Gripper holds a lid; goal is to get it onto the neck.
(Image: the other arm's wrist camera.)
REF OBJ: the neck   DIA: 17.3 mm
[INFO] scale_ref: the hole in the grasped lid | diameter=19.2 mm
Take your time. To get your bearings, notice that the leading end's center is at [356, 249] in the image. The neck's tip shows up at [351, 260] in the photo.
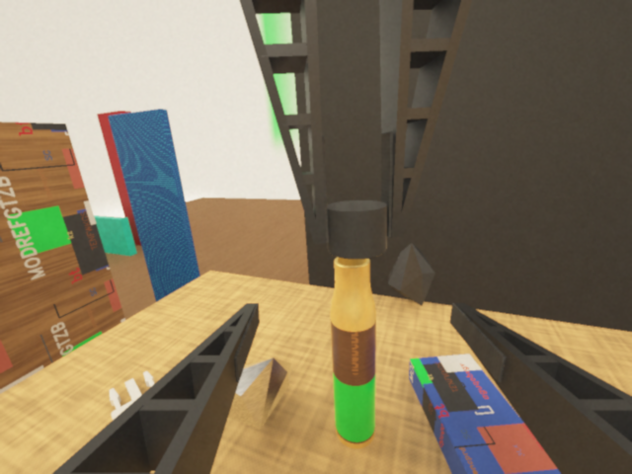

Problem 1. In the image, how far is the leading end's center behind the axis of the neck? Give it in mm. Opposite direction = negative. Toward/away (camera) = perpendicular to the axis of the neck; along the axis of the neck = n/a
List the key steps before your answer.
Leading end at [356, 249], neck at [351, 260]
Gap along the axis ≈ 14.4 mm
Pushed straight on, it lands at [357, 282]
Its miss has a component of 21.9 px toward the viewer
Scale that way ≈ 0.95 px/mm
Offset = 21.9 / 0.95 = 23.1 mm
So: -23.1
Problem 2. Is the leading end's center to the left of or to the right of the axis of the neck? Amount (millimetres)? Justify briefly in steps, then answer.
Leading end at [356, 249], neck at [351, 260]
Gap along the axis ≈ 14.4 mm
Pushed straight on, it lands at [357, 282]
Its miss has a component of 4.7 px to the right
Scale that way ≈ 2.25 px/mm
Offset = 4.7 / 2.25 = 2.1 mm
So: right, 2.1 mm
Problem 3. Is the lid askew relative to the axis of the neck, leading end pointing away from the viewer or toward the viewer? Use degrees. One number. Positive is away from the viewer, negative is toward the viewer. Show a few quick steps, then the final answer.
Leading end at [356, 249]
10 mm back along its center line: [356, 224]
If it were straight, that would be at [356, 224]
The difference has a component of 0.2 px away from the viewer
At about 0.72 px/mm, that's 0.2 / 0.72 = 0.3 mm
Its top leans asin(0.3 / 10) = 2° that way, so its leading end points toward the viewer
So: -2
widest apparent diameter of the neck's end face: 36 px
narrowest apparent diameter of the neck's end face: 14 px
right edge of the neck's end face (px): [369, 260]
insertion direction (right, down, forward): [0.06, 0.95, 0.31]
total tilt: 2 degrees
